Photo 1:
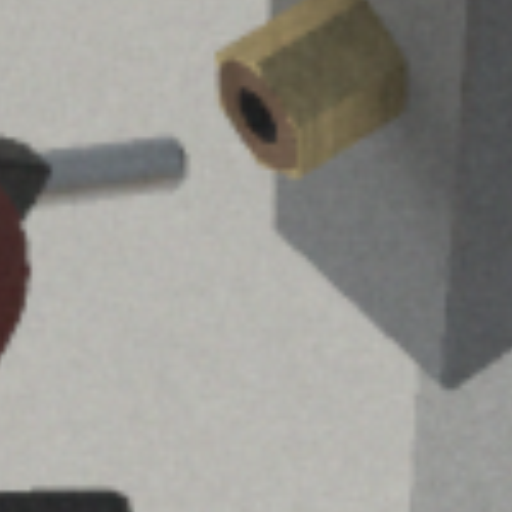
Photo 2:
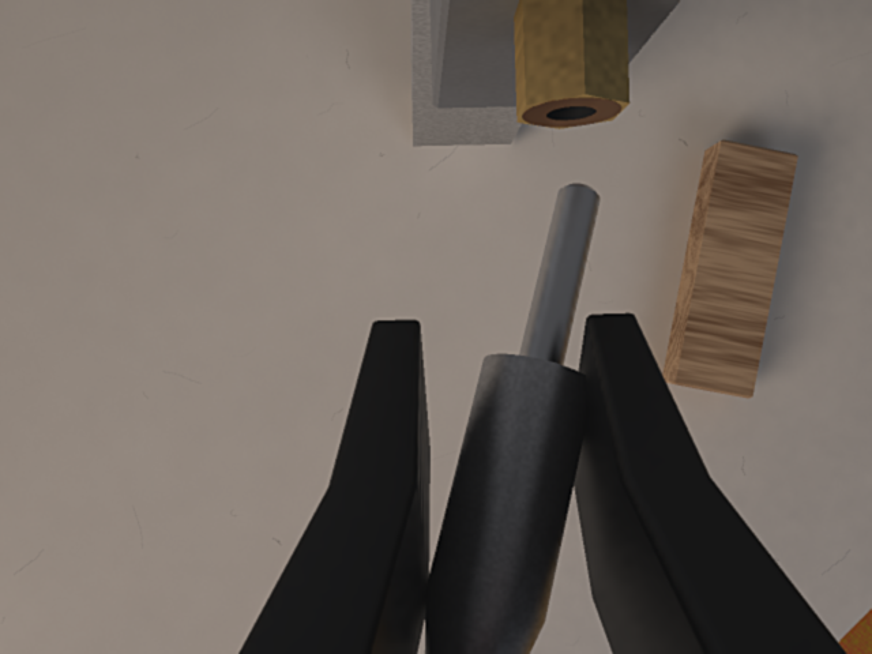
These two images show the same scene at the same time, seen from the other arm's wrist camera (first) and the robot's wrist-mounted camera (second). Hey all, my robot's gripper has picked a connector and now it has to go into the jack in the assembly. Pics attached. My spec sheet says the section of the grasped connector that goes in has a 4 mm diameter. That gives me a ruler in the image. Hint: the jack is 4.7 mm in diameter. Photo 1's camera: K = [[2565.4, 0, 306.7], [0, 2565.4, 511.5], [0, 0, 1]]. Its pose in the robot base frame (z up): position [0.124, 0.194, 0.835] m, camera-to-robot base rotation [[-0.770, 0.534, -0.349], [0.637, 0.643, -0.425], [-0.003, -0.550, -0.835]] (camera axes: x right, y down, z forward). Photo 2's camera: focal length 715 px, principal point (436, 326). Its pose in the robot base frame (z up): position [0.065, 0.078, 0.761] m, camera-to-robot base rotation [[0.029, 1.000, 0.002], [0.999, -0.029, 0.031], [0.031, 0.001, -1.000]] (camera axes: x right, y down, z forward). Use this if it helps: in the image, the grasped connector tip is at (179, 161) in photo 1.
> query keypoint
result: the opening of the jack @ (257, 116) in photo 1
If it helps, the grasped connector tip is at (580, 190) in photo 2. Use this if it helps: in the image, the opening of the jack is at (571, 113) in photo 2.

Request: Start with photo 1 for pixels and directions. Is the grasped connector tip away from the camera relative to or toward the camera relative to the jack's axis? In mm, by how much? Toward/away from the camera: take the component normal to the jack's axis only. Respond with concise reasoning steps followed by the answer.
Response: Photo 1: tip at (179, 161), jack at (257, 116)
Photo 2: tip at (580, 190), jack at (571, 113)
Let g be the gap along the axis, d the offset away from photo 1's camera, and s the offset downward in photo 1
s ≈ -0.1 mm
In photo 1 it looks 6.5 mm out along the axis: 0.91 g + 0.41 d = 6.5
In photo 2 it looks 0.6 mm across the axis (right is positive): -0.75 d + 0.66 s = 0.6
Solving: g = 7.5 mm, d = -0.9 mm
Final answer: Toward, 0.9 mm
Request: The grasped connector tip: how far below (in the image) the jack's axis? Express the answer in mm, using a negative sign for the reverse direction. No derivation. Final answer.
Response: -0.1
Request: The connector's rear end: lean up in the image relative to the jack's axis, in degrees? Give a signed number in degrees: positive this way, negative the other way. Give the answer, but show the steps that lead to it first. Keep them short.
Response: Tip at (179, 161)
10 mm back along its center line: (49, 178)
If it were straight, that would be at (68, 230)
The difference has a component of 54.0 px up in the image
At about 14.31 px/mm, that's 54.0 / 14.31 = 3.8 mm
Its rear end leans asin(3.8 / 10) = 22° that way, so its tip points down in the image
Final answer: 22
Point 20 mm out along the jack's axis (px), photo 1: (38, 251)
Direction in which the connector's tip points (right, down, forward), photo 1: [0.90, -0.17, 0.40]
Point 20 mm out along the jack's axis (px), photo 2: (577, 323)
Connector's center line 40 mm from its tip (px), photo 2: (478, 633)
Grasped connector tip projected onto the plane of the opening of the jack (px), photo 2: (578, 110)
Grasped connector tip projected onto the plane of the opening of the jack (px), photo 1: (261, 111)
